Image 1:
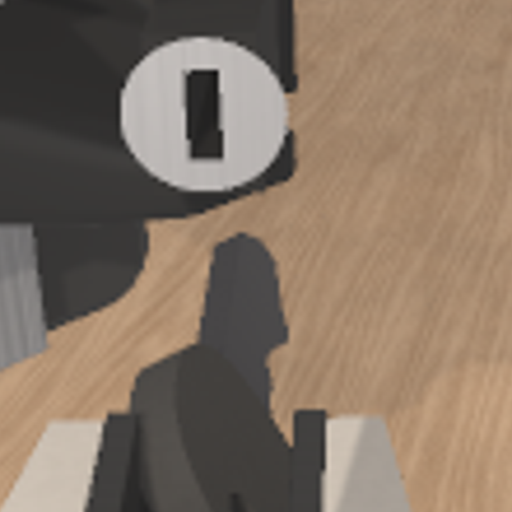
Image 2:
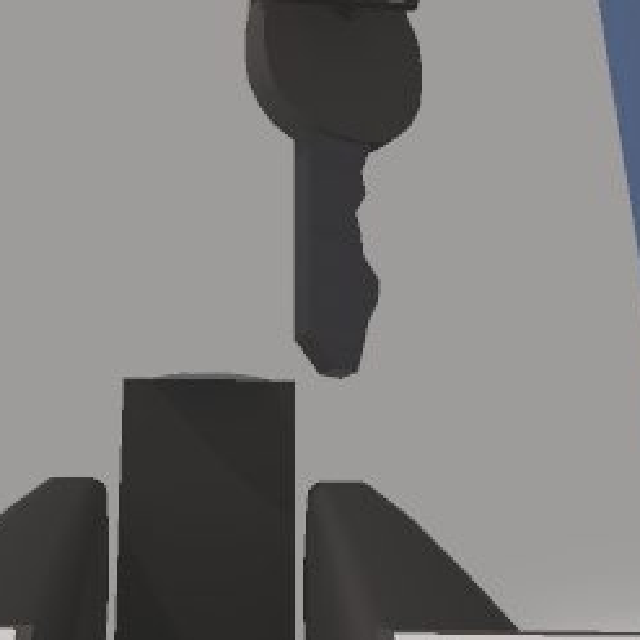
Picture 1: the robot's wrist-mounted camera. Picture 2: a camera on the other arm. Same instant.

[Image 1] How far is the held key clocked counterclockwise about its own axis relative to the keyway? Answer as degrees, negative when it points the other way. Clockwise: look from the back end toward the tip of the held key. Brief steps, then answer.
Across its tip, its midline runs from [241, 265] to [268, 250]
Matched to the keyway, that would run from [238, 258] to [271, 257]
So it's rolled about 29° counterclockwise
=> +29
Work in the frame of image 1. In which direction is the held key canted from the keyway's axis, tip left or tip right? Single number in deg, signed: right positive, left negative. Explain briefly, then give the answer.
Tip at [255, 258]
30 mm back along its center line: [230, 465]
If it were straight, that would be at [227, 464]
The difference has a component of 2.9 px right
At about 14.49 px/mm, that's 2.9 / 14.49 = 0.2 mm
Its back end leans asin(0.2 / 30) = 0° that way
=> 0
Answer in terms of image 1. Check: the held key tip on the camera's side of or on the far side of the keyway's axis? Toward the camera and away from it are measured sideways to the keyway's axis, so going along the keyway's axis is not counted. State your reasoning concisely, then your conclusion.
Image 1: tip at [255, 258], keyway at [203, 115]
Image 2: tip at [338, 373], keyway at [209, 394]
Let g be the gap along the axis, d the offset away from image 1's camera, and s the offset to the right in image 1
s ≈ 6.4 mm
In image 1 it looks 10.6 mm out along the axis: 0.41 g + 0.91 d - 0.05 s = 10.6
In image 2 it looks 2.0 mm out along the axis: 0.96 g + 0.06 d - 0.26 s = 2.0
Solving: g = 3.2 mm, d = 10.6 mm
=> Far side
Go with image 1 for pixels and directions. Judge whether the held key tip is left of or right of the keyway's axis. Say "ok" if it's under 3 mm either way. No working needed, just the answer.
Right
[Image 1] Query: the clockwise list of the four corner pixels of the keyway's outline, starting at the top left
[182, 71], [218, 70], [224, 159], [188, 160]
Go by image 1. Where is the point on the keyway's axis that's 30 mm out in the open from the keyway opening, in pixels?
[161, 294]
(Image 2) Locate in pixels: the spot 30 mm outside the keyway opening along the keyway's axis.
[214, 86]
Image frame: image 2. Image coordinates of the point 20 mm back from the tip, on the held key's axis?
[336, 172]
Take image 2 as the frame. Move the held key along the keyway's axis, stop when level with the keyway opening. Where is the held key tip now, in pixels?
[339, 407]
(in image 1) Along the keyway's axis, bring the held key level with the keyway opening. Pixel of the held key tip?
[257, 240]
